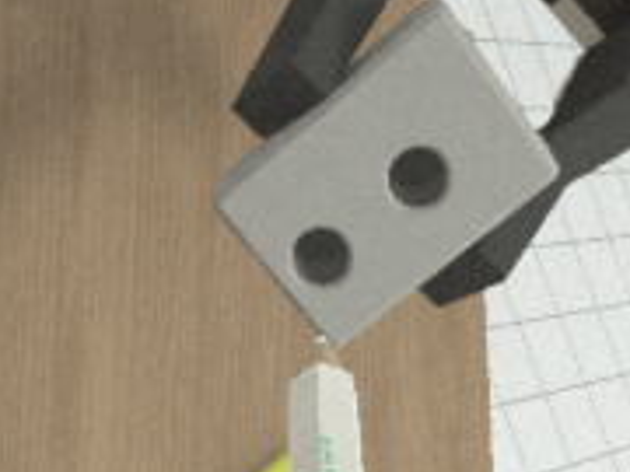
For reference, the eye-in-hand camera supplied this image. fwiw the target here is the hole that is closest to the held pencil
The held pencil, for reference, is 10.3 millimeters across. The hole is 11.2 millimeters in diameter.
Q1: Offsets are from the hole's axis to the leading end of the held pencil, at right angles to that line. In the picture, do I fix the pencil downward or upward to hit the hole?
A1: Fix it downward in the picture.
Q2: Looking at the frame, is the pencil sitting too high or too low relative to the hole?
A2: Too high
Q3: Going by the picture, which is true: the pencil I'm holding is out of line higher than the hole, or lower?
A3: higher
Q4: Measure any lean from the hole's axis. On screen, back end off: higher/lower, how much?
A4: Lower, 7°
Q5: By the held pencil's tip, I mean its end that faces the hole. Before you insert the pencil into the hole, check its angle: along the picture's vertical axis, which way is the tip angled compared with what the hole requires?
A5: Up
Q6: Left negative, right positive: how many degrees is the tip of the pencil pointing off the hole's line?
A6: -2°
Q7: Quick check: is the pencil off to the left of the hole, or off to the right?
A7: It's off to the right.
